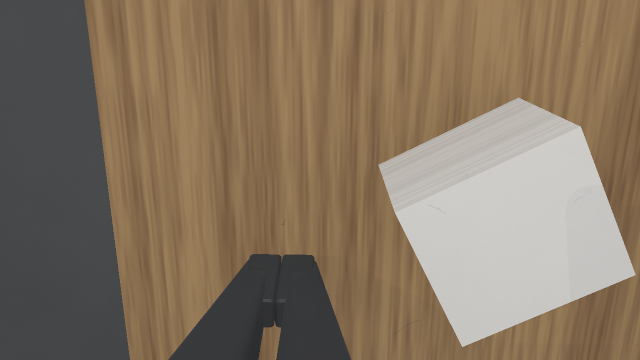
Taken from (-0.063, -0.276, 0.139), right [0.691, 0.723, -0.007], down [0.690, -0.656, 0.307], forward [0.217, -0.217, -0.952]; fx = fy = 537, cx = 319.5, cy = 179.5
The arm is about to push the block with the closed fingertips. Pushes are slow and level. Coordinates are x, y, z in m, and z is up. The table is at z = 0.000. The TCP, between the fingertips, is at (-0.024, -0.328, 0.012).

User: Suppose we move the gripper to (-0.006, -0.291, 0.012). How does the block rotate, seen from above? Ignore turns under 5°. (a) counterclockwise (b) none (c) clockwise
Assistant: b

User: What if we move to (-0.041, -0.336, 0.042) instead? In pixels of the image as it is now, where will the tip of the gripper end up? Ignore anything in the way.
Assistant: (181, 302)
